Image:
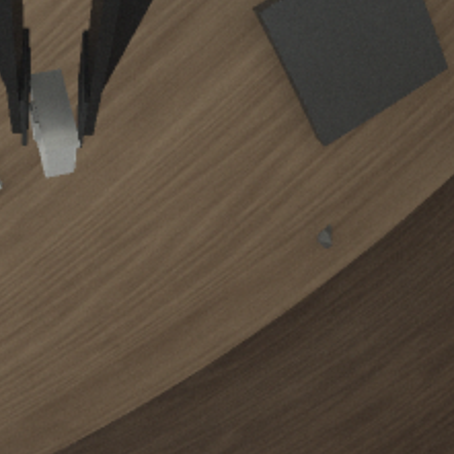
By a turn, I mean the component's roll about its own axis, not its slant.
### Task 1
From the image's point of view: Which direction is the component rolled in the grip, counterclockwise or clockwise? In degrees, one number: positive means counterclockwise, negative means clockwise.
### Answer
14
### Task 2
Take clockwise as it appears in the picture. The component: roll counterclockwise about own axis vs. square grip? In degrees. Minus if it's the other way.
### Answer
14
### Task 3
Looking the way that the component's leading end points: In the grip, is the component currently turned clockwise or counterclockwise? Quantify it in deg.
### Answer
Counterclockwise, 14 degrees
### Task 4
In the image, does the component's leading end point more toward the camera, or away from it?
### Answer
Away
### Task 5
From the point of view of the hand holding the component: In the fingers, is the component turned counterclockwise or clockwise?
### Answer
Counterclockwise
